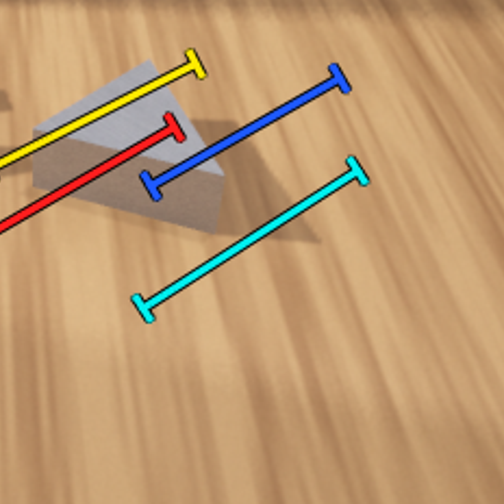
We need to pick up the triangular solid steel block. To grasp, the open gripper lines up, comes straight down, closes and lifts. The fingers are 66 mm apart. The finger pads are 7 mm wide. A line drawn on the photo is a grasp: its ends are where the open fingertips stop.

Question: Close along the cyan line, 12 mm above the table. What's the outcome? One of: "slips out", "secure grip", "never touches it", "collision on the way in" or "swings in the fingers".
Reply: never touches it
